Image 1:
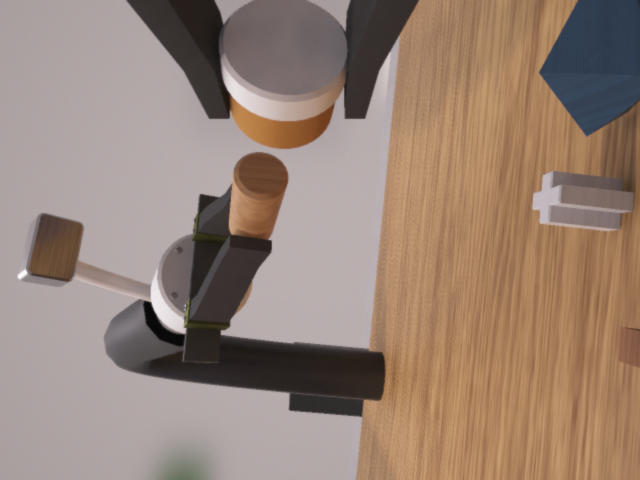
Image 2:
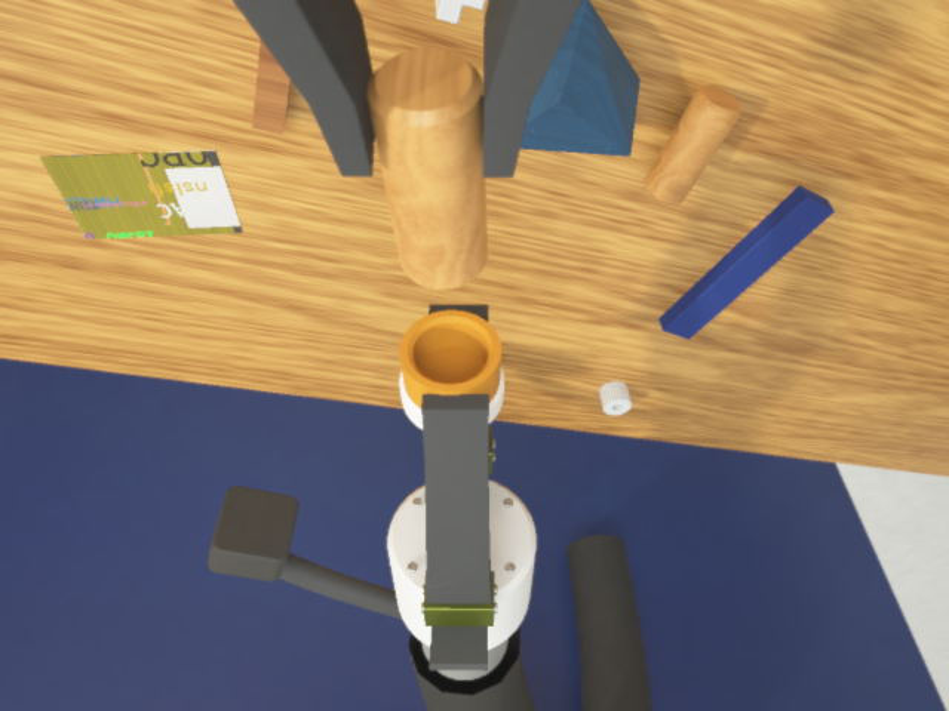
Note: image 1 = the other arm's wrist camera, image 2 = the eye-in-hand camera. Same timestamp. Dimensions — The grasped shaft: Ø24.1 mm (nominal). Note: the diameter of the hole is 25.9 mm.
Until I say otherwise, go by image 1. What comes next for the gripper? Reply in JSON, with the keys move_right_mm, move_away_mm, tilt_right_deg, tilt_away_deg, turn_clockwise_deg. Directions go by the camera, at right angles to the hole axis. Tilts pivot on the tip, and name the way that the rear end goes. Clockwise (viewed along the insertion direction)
{"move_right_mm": 6.7, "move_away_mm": 0.0, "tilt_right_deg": 5, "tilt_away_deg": 2, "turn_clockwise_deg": 0}

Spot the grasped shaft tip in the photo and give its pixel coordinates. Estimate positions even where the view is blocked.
[261, 173]

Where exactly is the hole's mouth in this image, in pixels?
[282, 104]

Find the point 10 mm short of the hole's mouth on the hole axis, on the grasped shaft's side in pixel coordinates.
[280, 121]

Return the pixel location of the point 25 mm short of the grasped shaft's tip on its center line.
[256, 199]

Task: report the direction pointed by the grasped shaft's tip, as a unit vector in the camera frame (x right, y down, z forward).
[0.21, -0.37, -0.91]

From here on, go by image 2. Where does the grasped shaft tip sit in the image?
[444, 258]

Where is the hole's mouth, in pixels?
[450, 349]

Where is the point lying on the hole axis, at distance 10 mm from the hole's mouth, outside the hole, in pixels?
[449, 330]

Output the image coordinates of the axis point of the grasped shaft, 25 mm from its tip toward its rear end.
[436, 193]

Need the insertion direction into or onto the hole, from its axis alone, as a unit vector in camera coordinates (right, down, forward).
[0.00, 0.60, 0.80]

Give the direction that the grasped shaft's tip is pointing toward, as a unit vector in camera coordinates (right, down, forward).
[0.03, 0.52, 0.85]

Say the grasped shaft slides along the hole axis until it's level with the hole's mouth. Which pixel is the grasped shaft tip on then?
[449, 365]

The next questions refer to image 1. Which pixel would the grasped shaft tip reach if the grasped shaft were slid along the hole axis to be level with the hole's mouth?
[261, 103]
